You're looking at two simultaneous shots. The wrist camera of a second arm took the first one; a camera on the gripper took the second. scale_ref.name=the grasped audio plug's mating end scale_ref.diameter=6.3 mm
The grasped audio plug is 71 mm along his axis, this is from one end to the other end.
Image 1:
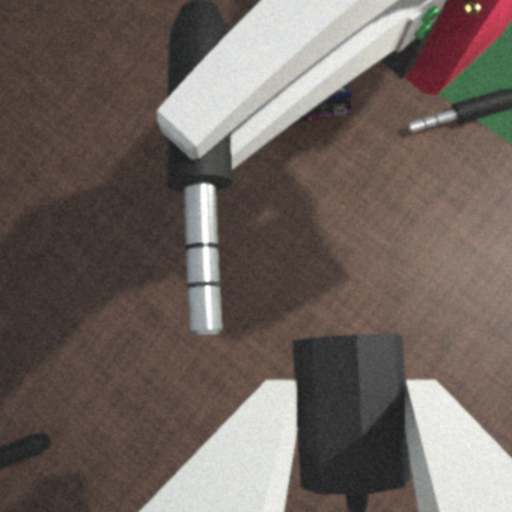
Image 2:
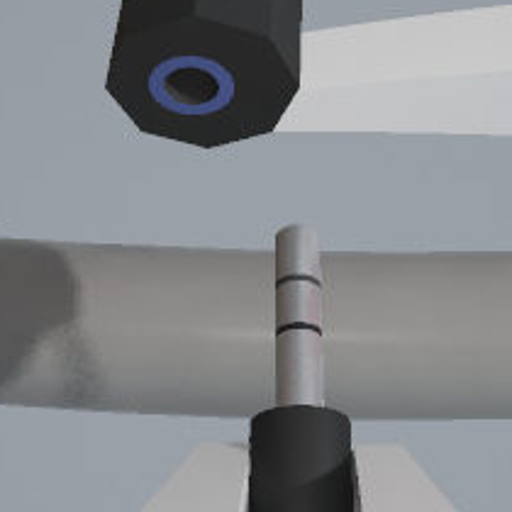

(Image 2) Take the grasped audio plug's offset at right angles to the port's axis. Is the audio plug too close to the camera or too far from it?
Too far

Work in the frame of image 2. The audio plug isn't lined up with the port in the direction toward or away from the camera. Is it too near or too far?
Too far

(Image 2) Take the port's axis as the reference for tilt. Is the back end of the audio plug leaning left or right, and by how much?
Right, 2°

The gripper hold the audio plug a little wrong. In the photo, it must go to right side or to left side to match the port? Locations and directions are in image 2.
Left side

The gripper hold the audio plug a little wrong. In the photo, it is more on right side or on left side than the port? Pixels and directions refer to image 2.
Right side

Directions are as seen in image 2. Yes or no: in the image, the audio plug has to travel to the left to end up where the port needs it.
Yes
